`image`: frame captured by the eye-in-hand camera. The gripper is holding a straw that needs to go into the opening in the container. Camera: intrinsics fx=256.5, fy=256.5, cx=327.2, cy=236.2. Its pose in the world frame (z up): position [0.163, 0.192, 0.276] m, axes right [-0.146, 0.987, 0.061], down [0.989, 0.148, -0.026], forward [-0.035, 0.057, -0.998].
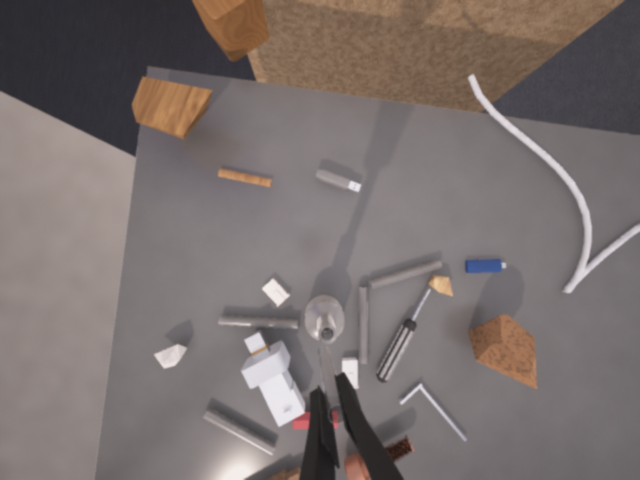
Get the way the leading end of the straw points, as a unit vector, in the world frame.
[0.03, -0.04, -1.00]

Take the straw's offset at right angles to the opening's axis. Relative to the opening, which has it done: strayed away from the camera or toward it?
away

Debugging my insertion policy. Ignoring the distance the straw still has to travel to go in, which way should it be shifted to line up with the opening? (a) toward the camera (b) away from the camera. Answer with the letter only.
a

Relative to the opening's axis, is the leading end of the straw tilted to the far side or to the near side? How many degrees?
Far side, 1°

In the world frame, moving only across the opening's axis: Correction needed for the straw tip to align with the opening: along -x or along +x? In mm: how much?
-x, 12 mm

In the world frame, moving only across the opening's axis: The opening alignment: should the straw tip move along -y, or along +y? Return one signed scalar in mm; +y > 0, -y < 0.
+2

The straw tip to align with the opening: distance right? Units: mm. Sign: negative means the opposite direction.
+5

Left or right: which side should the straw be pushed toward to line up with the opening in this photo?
right

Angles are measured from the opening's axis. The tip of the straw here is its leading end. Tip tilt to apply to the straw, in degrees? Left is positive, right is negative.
-3°

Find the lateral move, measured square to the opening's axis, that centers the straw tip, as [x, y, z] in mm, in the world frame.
[-12.3, 1.6, 0.0]
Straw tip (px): (323, 351)
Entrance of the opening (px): (327, 334)
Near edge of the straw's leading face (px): (322, 345)
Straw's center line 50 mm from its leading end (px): (330, 383)
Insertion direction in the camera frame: [-0.06, 0.03, 1.00]
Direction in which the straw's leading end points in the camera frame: [-0.11, 0.05, 0.99]
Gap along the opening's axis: 5 mm
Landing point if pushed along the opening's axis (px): (323, 348)
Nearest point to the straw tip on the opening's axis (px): (327, 336)
